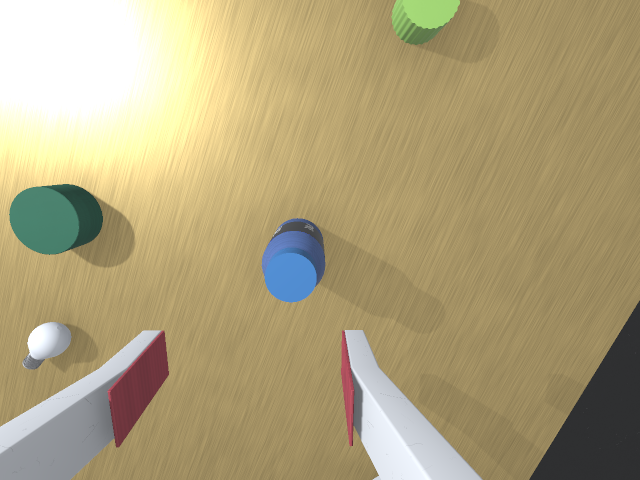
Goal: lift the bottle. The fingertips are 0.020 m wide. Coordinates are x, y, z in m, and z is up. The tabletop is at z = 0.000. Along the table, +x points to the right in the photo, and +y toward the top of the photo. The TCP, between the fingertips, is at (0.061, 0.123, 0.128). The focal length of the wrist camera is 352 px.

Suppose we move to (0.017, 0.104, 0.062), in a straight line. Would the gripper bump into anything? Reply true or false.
false

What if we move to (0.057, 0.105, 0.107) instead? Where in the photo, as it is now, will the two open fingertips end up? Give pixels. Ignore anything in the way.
(180, 363) and (330, 363)

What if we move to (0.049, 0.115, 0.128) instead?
(141, 368) and (314, 368)

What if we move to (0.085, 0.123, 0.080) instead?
(246, 306) and (378, 305)

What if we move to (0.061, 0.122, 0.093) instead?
(195, 317) and (336, 317)

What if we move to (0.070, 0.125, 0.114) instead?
(198, 332) and (358, 332)

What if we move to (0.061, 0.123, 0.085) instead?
(200, 310) and (335, 309)

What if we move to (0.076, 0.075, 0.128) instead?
(211, 449) and (374, 448)
